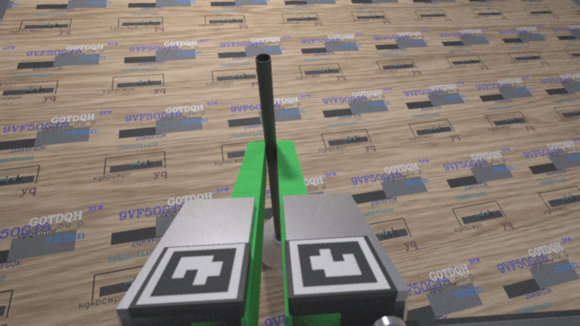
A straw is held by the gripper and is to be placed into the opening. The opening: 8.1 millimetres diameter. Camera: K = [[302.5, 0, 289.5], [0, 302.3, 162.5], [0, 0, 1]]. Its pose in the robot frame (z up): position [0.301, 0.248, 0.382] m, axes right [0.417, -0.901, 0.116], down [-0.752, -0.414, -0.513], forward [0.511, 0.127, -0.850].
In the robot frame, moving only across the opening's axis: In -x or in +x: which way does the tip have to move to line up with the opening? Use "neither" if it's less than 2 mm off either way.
neither

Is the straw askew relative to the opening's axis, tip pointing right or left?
Right

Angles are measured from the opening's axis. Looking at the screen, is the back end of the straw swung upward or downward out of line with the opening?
upward

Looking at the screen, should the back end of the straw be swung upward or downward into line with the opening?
downward

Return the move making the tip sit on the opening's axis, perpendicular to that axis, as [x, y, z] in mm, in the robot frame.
[-0.5, -1.4, -0.1]

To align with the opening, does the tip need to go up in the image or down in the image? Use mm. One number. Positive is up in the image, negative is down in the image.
-1

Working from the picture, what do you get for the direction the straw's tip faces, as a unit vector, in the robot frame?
[-0.05, -0.16, -0.99]

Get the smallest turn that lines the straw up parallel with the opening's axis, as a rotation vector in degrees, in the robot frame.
[9, -16, 2]

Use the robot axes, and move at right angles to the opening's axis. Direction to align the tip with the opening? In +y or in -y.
-y

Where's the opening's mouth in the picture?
(280, 236)

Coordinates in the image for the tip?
(278, 231)

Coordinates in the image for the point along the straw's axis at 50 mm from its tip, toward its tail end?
(275, 197)

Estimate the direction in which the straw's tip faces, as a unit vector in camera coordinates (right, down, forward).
[0.01, 0.61, 0.79]

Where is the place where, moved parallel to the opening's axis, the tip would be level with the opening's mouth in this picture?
(278, 235)
